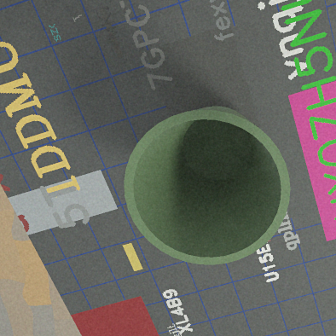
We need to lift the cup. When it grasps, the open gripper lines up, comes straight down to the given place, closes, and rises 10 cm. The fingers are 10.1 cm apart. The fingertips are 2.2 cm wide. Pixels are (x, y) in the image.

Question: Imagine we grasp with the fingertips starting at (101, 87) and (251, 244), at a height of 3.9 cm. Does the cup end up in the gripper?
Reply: Yes
